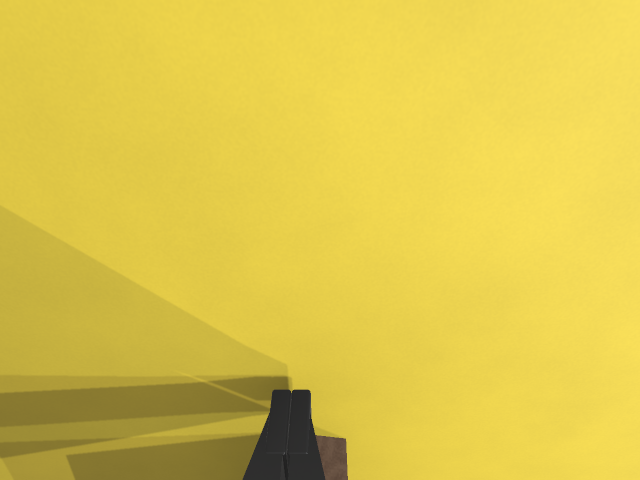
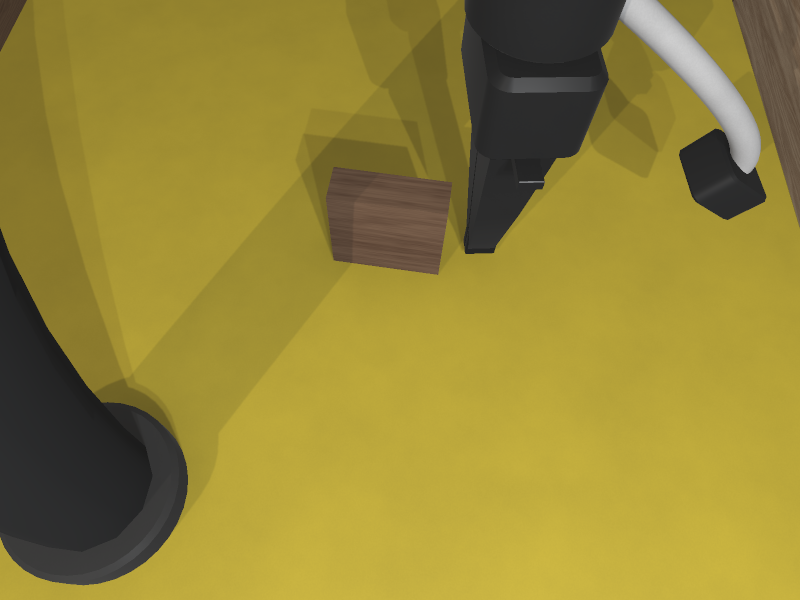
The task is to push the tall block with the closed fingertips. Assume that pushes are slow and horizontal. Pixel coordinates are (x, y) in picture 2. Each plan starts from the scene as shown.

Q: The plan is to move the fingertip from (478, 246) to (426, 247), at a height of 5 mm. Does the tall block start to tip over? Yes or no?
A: No

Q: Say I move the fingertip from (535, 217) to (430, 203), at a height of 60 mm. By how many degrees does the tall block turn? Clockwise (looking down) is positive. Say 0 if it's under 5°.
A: 0

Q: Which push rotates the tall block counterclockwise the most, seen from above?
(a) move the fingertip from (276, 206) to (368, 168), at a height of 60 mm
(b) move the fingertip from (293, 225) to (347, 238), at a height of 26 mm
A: (b)
